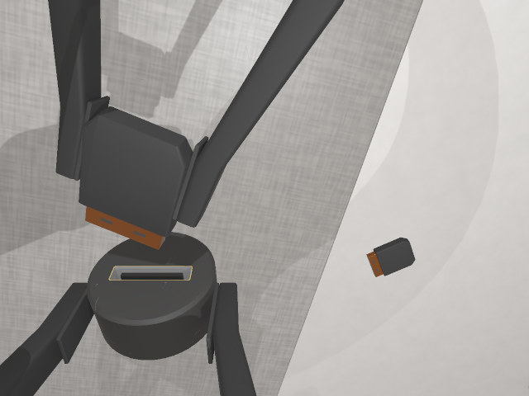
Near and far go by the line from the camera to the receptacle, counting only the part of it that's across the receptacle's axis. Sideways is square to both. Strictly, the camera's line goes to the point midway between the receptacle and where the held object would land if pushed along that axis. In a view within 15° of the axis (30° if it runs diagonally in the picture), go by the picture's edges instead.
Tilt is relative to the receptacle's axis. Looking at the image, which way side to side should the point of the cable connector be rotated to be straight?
Right

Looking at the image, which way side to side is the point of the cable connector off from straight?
Left

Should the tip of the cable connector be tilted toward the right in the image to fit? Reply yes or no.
yes

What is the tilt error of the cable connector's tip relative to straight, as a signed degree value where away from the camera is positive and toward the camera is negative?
+9°

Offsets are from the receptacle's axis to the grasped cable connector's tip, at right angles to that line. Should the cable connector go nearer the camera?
Yes

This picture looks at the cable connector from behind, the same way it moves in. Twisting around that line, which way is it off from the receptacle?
Clockwise.

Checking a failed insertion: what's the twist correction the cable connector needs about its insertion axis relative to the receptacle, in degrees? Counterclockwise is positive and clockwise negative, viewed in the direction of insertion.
12°

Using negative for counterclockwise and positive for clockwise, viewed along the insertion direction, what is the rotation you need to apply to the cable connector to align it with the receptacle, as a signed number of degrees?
-12°

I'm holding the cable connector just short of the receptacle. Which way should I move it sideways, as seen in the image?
Right.

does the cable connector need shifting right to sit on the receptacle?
yes
